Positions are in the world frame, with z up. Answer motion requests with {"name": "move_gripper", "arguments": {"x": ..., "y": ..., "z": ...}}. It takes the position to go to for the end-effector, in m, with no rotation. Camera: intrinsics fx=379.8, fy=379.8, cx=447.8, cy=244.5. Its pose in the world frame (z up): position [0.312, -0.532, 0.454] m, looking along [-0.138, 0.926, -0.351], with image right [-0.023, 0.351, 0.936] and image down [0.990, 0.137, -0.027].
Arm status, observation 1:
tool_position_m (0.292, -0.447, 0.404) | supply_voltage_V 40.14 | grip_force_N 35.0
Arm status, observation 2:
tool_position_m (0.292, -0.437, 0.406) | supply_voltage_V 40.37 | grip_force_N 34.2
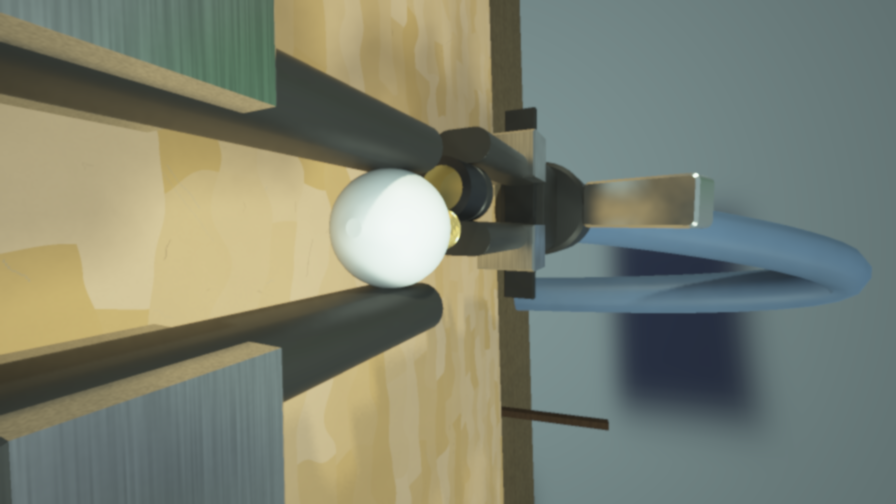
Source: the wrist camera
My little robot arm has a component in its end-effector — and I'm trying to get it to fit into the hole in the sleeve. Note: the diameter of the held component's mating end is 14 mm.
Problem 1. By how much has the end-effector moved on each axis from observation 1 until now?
(0.000, 0.010, 0.002)
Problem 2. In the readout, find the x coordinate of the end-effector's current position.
0.292 m
